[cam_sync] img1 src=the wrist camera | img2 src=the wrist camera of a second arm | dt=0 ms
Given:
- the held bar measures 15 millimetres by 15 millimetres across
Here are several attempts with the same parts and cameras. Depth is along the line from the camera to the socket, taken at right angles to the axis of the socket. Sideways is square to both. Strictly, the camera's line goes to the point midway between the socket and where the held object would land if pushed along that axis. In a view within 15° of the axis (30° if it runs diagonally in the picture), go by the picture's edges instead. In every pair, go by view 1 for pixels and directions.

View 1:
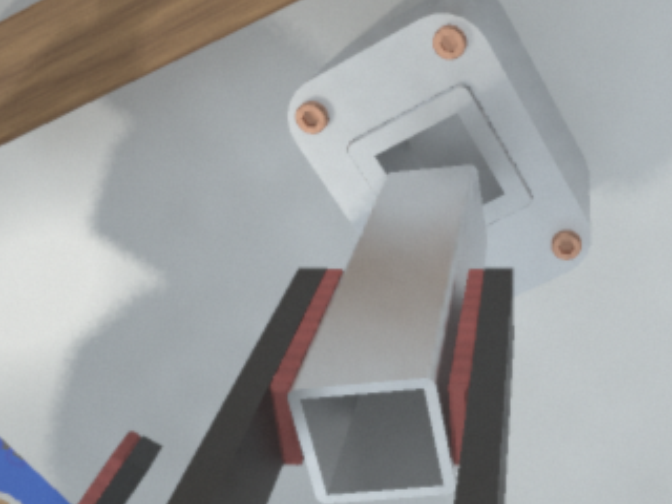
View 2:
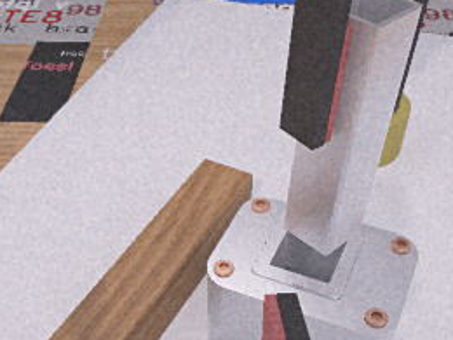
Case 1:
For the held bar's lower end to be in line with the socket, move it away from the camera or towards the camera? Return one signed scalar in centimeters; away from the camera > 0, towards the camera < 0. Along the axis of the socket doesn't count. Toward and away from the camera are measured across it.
-0.16
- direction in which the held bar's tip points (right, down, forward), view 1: [0.00, -0.43, 0.90]

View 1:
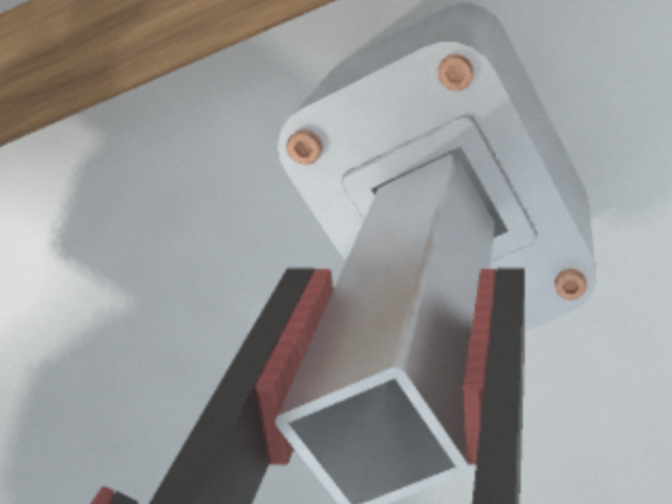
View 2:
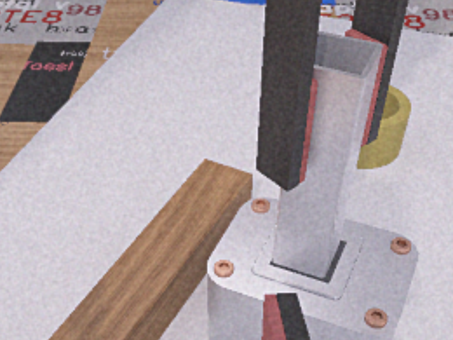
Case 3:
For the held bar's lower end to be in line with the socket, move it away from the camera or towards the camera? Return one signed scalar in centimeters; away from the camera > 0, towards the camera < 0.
0.03
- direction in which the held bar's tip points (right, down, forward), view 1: [0.00, -0.44, 0.90]
